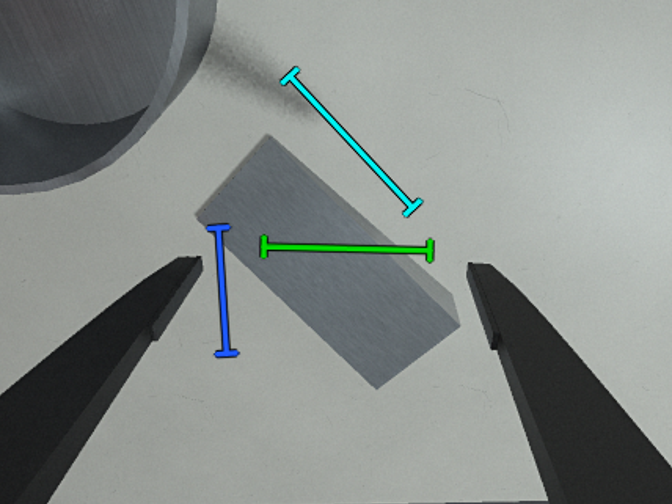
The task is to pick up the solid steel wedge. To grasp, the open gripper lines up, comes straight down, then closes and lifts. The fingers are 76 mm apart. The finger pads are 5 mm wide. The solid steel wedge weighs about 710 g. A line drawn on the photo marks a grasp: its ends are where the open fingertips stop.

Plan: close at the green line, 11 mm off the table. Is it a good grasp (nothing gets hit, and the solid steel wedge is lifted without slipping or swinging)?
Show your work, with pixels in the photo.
Open fingertips: (263, 246) and (429, 250)
Way in: clear.
The fingers overlap it by 6 mm from their tips.
They meet a corner or a slope.
That's too steep for friction to hold.
Answer: No
